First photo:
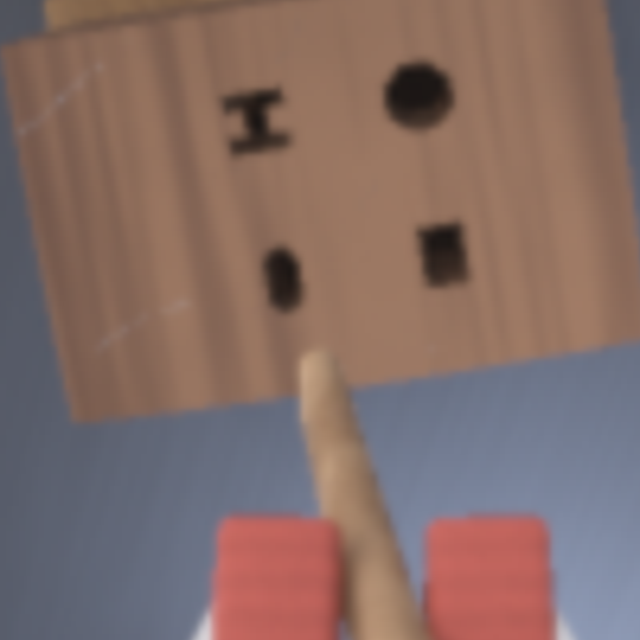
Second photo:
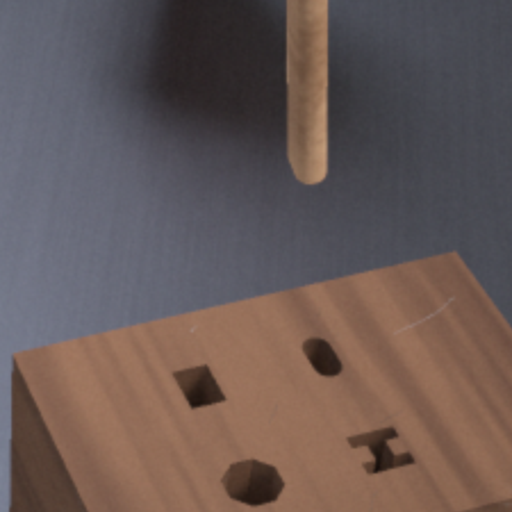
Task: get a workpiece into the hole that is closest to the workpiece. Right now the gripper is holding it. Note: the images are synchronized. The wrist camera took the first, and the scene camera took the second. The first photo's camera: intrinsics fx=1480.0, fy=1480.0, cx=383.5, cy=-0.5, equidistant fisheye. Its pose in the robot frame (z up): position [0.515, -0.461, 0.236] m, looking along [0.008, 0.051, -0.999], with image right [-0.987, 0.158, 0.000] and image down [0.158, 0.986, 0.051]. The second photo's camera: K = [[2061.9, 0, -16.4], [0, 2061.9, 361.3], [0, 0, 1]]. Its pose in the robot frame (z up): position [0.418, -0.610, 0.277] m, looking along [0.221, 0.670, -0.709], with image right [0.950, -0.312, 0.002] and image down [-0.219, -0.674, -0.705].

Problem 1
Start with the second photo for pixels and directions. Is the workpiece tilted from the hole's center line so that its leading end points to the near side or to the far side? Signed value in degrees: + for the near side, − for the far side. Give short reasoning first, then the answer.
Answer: If it were straight, the workpiece would be seen about 51° from end-on
It's seen about 48° from end-on
Its tail end leans 51 - 48 = 3° to the near side, so its leading end points to the far side
Answer: -3

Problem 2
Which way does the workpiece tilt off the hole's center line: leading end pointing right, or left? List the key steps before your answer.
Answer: Leading end at (306, 166)
20 mm back along its center line: (307, 51)
If it were straight, that would be at (324, 47)
The difference has a component of 16.2 px left
At about 7.75 px/mm, that's 16.2 / 7.75 = 2.1 mm
Its tail end leans asin(2.1 / 20) = 6° that way, so its leading end points right
Answer: Right

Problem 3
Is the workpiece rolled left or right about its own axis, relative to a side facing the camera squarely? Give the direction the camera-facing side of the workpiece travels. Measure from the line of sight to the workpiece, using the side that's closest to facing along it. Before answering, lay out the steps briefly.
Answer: Across its leading end, its midline runs from (291, 169) to (321, 163)
Square to the camera, that would run from (291, 166) to (322, 166)
So it's rolled about 15° right
Answer: Right

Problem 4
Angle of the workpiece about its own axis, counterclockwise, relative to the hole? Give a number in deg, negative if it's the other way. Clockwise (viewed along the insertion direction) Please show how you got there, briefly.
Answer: Across its leading end, its midline runs from (291, 169) to (321, 163)
Matched to the hole, that would run from (292, 170) to (320, 161)
So it's rolled about 9° clockwise
Answer: -9
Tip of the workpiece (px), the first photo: (320, 387)
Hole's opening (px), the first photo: (283, 279)
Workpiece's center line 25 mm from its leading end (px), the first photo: (342, 475)
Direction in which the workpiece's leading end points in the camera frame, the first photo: [-0.12, -0.04, 0.99]
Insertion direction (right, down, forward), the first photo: [0.00, -0.05, 1.00]
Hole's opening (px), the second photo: (322, 357)
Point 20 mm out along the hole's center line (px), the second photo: (338, 257)
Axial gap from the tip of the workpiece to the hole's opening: 35.7 mm
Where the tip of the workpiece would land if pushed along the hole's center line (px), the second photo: (279, 350)
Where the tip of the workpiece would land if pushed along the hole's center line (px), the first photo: (332, 298)
